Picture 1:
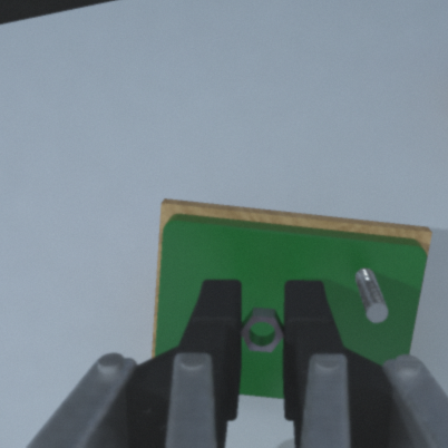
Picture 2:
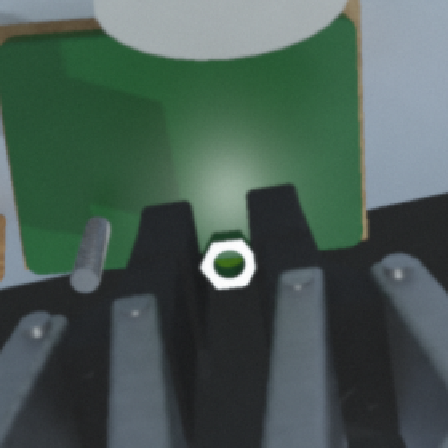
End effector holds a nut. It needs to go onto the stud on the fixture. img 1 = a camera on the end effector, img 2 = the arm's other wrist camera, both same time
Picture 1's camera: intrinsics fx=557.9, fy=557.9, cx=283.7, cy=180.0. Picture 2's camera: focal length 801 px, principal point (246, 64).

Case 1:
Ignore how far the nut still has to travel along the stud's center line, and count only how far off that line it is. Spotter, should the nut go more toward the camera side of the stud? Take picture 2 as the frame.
No
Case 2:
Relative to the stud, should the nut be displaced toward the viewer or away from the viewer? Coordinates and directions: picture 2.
Away from the viewer
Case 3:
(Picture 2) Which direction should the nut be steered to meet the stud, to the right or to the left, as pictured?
It should be steered to the left.
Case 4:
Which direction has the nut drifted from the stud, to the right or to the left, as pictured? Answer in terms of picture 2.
It has drifted to the right.
